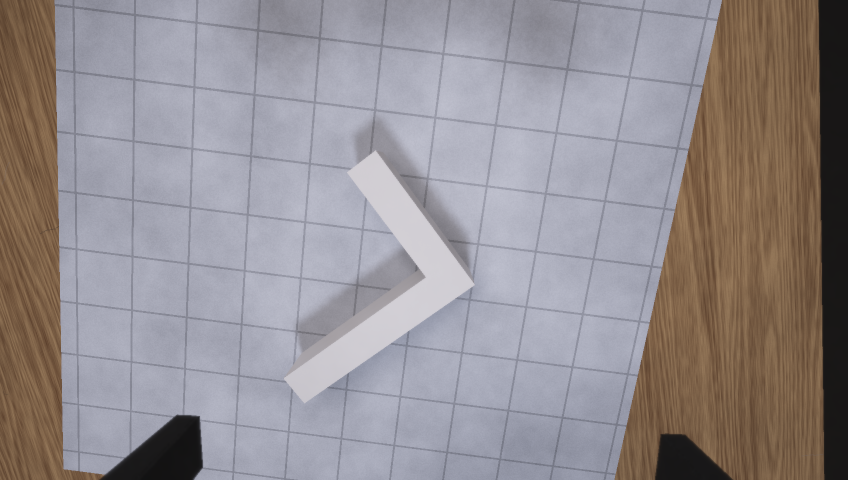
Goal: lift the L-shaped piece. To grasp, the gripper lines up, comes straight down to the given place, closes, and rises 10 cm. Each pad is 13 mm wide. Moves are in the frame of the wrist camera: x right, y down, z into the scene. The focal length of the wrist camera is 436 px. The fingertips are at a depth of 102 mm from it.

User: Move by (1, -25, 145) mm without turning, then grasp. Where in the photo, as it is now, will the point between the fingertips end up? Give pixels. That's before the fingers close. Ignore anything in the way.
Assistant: (426, 283)

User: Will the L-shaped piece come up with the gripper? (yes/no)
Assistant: yes

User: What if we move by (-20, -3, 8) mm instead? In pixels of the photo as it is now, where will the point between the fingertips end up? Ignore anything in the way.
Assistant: (347, 424)

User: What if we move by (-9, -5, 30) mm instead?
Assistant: (397, 387)
